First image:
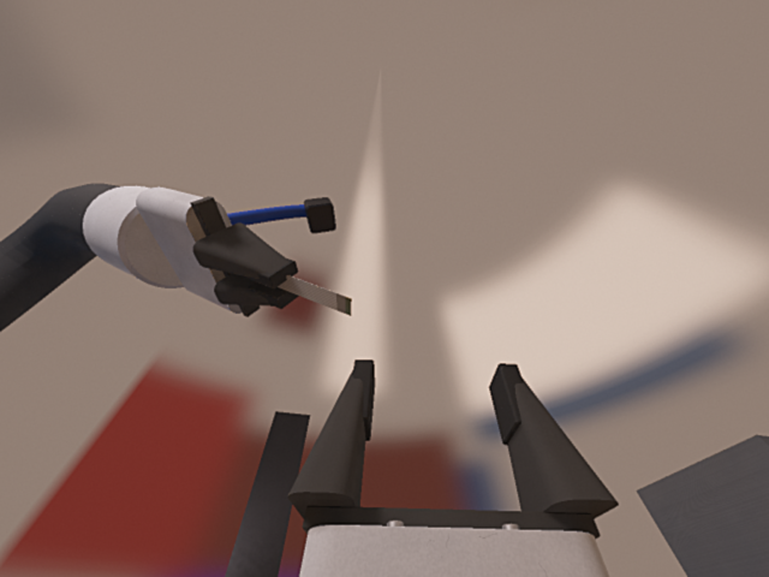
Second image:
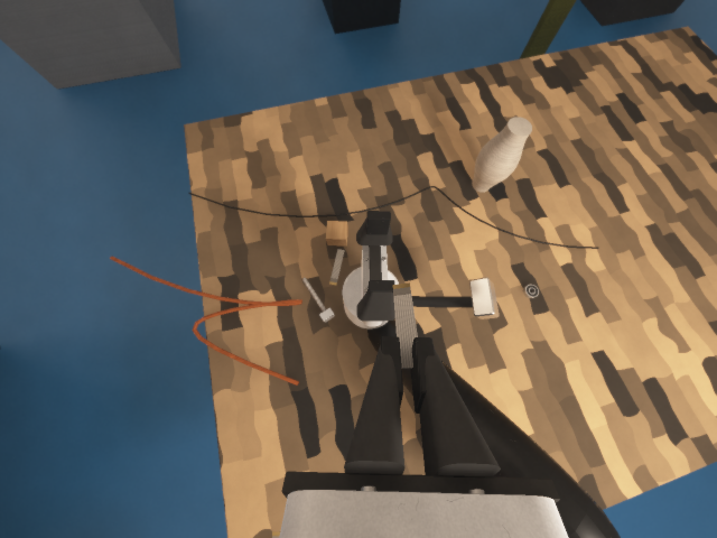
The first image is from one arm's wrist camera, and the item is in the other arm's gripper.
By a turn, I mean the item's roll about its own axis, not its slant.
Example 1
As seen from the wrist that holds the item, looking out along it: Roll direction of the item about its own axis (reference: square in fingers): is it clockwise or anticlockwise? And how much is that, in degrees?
Anticlockwise, 13°
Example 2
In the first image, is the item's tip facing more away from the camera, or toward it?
Toward
